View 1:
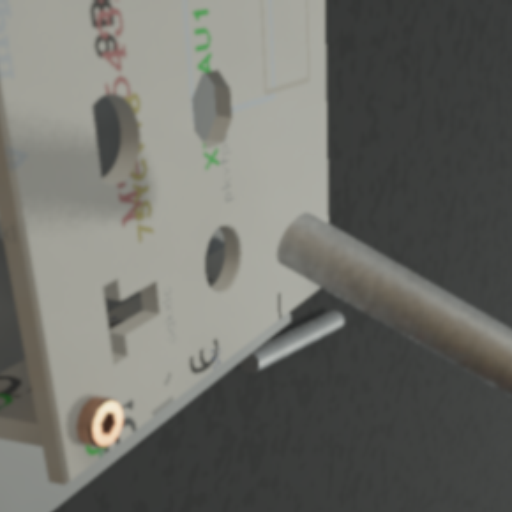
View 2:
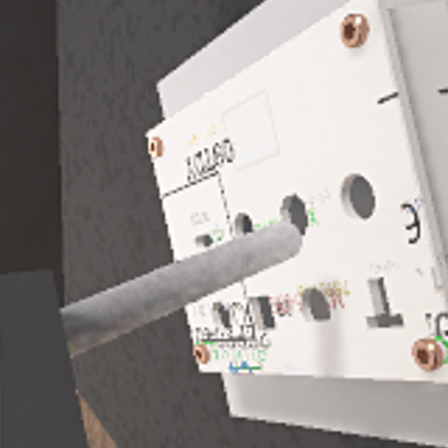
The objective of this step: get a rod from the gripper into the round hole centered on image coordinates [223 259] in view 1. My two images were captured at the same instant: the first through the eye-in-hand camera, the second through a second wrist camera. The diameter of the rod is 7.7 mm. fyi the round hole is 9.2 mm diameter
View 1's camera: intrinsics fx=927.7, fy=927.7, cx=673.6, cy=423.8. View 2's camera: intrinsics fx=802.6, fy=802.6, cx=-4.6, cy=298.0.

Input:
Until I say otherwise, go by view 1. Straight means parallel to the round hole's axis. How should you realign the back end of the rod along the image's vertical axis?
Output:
Tilt it up
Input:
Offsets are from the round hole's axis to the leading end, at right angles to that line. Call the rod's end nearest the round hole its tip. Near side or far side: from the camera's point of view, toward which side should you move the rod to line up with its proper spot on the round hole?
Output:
Far side
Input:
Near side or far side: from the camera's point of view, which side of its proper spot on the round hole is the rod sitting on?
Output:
Near side
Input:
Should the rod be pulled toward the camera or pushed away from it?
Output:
pushed
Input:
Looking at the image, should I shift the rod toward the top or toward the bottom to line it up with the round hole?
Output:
Shift it toward the bottom of the image.
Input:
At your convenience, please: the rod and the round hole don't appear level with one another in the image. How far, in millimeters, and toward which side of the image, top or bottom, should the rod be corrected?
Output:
Toward the bottom, 4.5 mm
